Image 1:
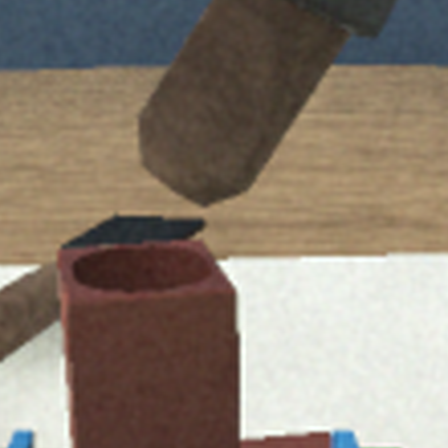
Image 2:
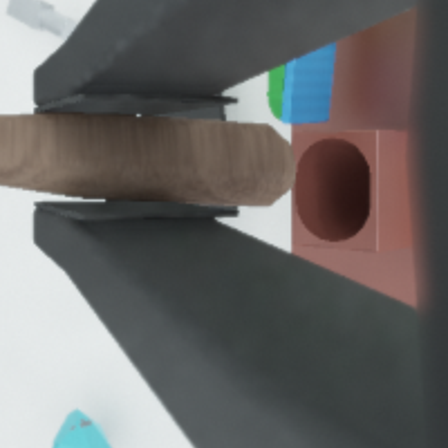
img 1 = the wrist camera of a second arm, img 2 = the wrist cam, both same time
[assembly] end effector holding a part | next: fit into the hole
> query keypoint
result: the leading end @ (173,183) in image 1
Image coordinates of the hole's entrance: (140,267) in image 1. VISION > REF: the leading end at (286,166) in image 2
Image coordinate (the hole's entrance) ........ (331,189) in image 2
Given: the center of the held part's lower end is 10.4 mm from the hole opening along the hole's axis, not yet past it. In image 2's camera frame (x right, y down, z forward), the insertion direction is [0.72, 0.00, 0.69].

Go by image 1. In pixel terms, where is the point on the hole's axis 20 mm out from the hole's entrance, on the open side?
(132,93)
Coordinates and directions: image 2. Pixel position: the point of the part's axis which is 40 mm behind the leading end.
(75,154)
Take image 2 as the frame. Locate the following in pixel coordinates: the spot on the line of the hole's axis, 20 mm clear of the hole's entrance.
(274,193)
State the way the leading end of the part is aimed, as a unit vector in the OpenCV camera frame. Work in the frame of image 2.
[0.98, 0.06, 0.17]
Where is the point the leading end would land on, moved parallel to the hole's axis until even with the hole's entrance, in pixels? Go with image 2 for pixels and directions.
(315,166)
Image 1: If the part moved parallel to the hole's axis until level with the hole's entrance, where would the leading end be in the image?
(176,275)
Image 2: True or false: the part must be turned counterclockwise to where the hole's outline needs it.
False
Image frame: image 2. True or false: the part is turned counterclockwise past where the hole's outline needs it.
True
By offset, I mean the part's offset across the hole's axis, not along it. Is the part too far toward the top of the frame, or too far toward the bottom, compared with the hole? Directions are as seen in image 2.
Too far toward the top
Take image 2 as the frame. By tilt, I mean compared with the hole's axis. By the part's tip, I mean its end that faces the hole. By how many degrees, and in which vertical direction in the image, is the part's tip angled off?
5° down
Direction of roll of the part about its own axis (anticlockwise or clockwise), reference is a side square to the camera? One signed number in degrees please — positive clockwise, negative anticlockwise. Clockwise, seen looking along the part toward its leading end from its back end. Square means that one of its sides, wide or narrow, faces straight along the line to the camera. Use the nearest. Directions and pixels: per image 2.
-28
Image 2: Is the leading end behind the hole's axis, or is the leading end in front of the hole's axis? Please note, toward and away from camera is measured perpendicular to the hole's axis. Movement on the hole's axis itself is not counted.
Behind
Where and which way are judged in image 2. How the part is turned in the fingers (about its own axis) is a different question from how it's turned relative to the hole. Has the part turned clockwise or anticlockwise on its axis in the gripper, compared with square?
Anticlockwise
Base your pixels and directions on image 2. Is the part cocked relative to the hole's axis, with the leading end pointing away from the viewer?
No
